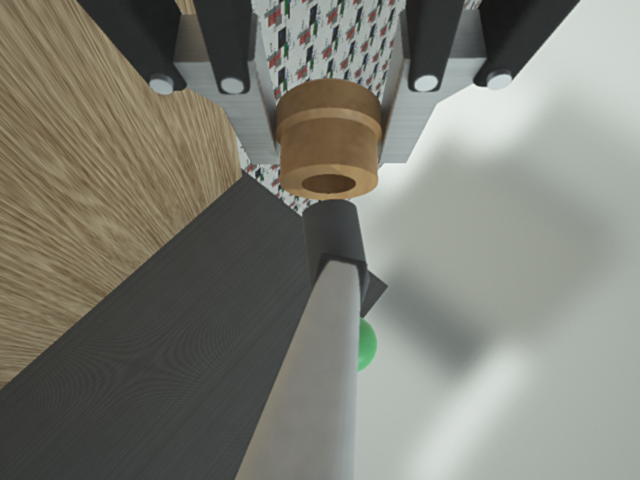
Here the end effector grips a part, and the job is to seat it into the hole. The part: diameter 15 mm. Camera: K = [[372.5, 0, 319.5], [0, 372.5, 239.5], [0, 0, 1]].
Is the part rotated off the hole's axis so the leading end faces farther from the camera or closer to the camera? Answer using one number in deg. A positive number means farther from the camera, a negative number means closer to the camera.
+9
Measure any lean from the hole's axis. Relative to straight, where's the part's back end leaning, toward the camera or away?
It's leaning toward the camera.
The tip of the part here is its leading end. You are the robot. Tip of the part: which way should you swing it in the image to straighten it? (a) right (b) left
a
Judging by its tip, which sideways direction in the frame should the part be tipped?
Right
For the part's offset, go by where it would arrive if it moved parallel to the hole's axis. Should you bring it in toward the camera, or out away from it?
Out away from it
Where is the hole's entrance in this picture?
[328, 184]
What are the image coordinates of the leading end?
[329, 211]
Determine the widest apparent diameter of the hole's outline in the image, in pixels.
55 px
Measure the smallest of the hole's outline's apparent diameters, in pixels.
20 px
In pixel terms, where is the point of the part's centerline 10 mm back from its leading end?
[334, 245]
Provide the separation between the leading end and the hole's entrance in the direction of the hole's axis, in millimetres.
8.3 mm
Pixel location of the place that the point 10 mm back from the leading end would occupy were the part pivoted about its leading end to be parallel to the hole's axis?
[329, 247]
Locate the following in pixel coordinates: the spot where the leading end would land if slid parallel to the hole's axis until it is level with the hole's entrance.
[329, 182]
